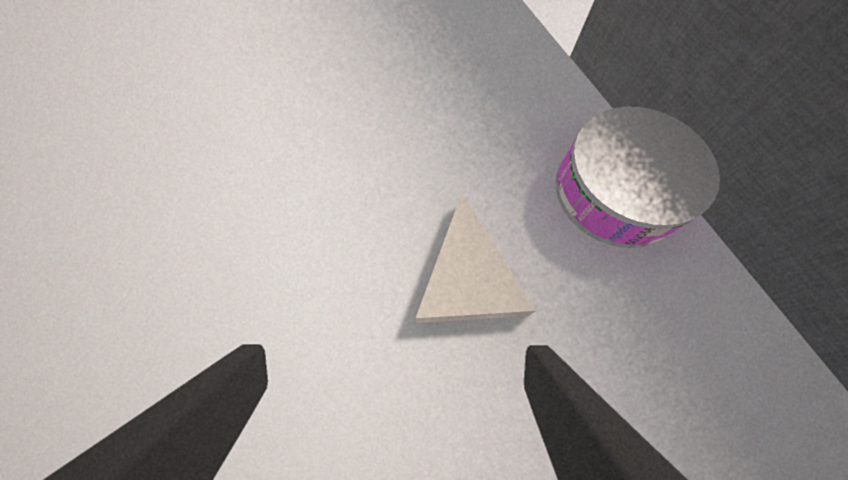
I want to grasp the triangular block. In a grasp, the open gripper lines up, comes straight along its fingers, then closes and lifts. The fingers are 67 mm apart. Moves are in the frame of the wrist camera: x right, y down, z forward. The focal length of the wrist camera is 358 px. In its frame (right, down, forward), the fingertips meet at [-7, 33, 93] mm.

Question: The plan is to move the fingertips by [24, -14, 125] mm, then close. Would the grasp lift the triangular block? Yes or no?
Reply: No

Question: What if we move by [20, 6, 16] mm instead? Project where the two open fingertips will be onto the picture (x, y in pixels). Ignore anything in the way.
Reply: [354, 365] and [574, 366]
